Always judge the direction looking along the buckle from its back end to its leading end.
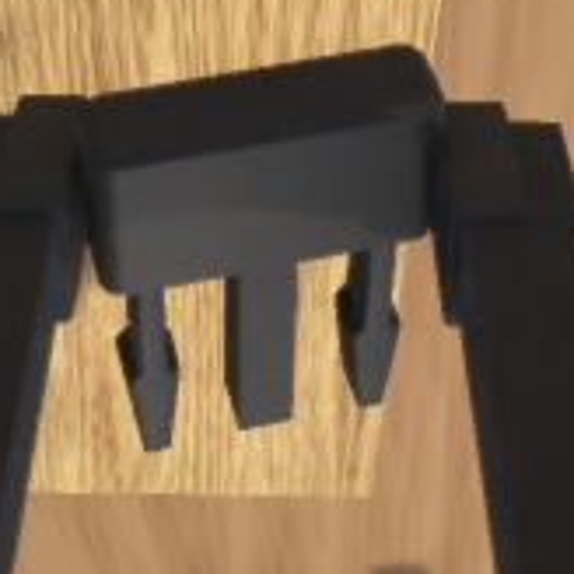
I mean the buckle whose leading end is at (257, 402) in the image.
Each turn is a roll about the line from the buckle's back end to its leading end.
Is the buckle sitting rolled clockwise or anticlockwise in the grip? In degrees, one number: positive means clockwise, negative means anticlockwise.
-15
